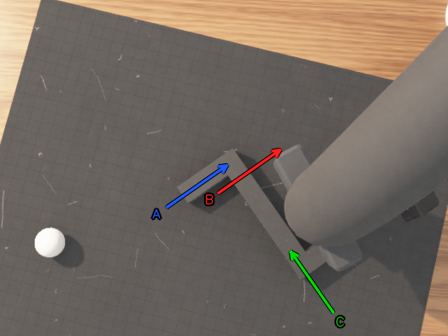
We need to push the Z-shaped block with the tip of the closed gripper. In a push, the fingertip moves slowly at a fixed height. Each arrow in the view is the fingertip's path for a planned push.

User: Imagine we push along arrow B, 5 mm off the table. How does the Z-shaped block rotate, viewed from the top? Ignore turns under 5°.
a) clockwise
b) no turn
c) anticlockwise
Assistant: a

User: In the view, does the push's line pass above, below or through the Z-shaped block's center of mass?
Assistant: Above it

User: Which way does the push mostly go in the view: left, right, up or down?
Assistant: right

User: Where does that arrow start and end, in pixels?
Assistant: From [218, 192] to [280, 149]
